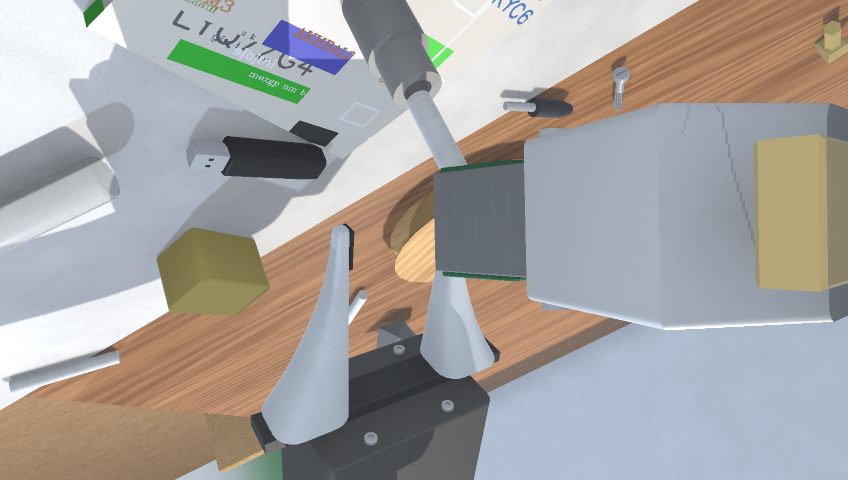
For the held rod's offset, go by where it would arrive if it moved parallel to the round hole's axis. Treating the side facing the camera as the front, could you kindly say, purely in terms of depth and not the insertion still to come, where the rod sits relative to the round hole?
Behind it
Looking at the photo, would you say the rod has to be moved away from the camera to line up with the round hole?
No
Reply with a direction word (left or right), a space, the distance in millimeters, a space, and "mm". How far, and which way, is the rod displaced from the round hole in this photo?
left 1 mm
